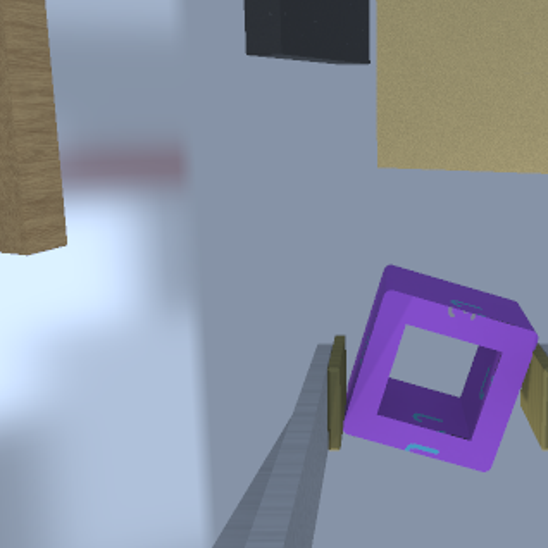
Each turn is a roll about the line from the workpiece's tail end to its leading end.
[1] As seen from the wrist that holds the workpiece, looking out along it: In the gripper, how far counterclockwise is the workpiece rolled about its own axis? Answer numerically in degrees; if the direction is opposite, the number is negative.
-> -17

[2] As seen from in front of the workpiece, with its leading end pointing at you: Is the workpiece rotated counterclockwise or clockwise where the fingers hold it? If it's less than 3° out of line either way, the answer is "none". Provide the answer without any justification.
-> counterclockwise

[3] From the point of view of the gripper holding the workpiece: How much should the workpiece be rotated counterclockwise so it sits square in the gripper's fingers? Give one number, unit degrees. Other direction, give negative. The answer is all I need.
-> 17
